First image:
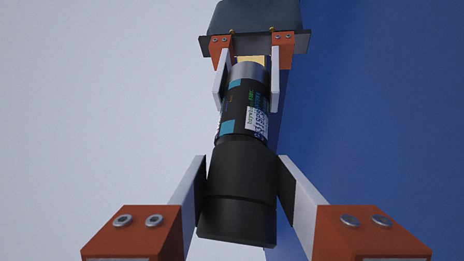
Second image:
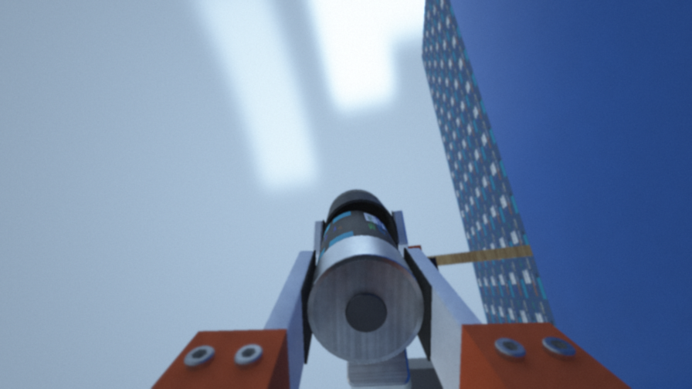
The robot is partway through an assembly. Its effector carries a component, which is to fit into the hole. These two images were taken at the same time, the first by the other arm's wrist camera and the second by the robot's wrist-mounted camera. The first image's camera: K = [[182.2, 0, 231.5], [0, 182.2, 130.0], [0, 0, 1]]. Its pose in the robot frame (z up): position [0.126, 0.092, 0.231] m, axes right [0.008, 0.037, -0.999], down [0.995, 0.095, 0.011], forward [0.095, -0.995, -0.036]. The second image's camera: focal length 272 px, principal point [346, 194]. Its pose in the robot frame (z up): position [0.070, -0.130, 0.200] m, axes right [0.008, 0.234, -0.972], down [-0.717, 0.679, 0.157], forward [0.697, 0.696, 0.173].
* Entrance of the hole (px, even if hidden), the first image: [244, 156]
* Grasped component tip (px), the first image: [240, 147]
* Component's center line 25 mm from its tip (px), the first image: [244, 115]
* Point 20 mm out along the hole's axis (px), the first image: [246, 128]
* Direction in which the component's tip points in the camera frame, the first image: [-0.13, 0.84, -0.52]
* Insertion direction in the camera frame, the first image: [-0.13, 0.84, -0.52]
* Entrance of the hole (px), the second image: [360, 235]
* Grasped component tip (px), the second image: [356, 242]
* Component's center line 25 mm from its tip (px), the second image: [358, 261]
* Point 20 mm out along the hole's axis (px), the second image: [363, 248]
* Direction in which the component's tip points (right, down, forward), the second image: [-0.01, -0.13, 0.99]
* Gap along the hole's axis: 5 mm
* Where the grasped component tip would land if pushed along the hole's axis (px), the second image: [355, 240]
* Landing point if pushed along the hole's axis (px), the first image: [239, 154]

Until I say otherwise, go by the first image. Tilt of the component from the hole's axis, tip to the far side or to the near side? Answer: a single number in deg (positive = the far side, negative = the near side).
0

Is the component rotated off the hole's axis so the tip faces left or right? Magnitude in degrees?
0 deg

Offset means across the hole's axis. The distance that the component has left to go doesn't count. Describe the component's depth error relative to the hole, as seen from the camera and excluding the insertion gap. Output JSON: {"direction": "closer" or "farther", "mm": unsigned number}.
{"direction": "closer", "mm": 2}

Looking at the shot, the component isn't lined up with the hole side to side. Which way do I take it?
Right

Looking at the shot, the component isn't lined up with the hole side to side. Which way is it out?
Left

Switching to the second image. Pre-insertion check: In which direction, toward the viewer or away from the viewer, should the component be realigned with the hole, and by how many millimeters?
Toward the viewer, 2 mm

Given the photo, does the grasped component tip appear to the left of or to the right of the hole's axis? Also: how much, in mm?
3 mm left

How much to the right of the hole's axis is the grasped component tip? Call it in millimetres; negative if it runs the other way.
-3
